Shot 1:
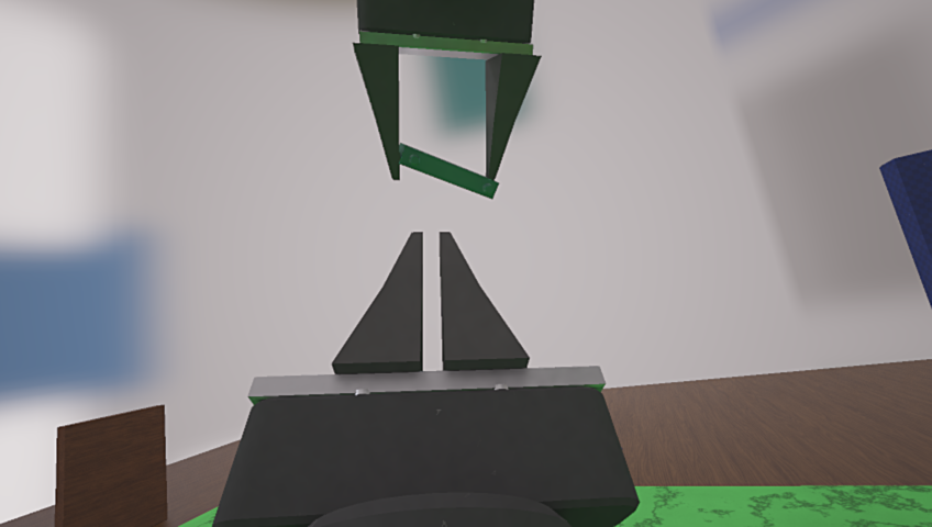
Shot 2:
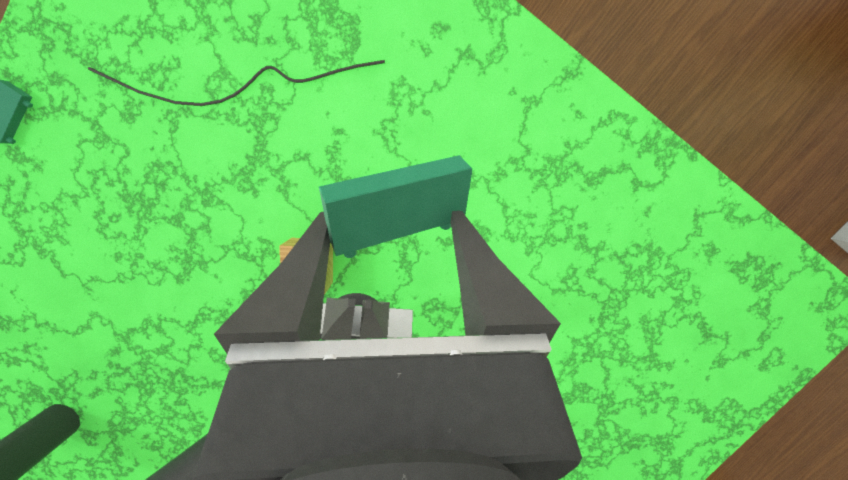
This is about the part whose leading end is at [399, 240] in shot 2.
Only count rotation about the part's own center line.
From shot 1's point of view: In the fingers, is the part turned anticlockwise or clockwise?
Clockwise

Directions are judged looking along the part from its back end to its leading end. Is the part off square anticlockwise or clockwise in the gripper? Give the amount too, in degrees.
Anticlockwise, 21 deg
